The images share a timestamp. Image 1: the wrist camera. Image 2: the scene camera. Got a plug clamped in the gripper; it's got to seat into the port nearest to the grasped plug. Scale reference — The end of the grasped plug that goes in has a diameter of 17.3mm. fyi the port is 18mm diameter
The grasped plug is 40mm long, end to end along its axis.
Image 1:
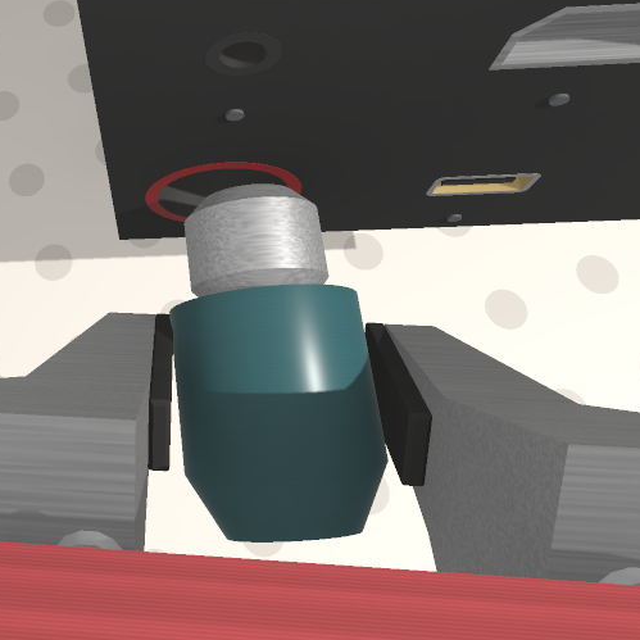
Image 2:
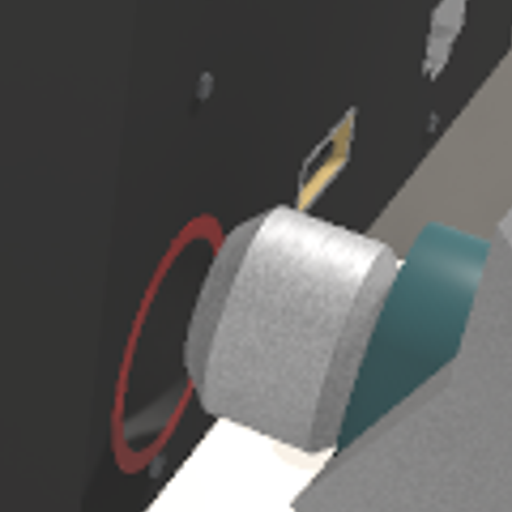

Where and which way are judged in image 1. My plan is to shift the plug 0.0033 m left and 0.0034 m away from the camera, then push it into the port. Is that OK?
No. Swing the plug's tail end 2° left and 5° towards the camera, pivoting on its leading end. Then make that move, and guide it straight in.
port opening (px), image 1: [222, 195]
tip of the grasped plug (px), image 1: [247, 199]
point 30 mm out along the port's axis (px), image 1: [242, 423]
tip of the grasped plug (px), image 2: [215, 297]
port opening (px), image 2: [170, 343]
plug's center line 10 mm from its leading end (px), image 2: [334, 343]
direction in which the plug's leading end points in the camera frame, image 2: [-0.87, -0.31, 0.37]
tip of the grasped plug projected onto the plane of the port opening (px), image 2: [189, 288]
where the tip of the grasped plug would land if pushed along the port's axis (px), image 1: [245, 184]
